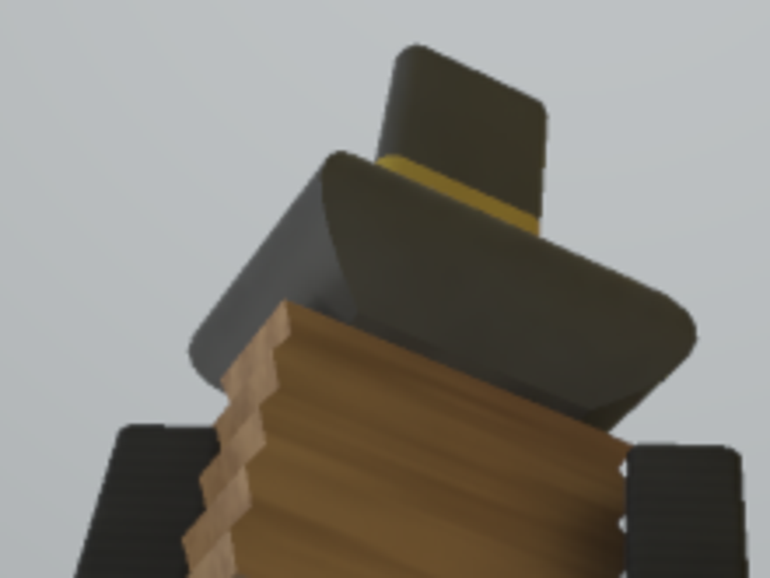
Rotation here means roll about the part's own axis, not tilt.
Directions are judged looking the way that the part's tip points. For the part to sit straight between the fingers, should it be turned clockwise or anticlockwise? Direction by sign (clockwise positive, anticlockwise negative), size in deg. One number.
-31
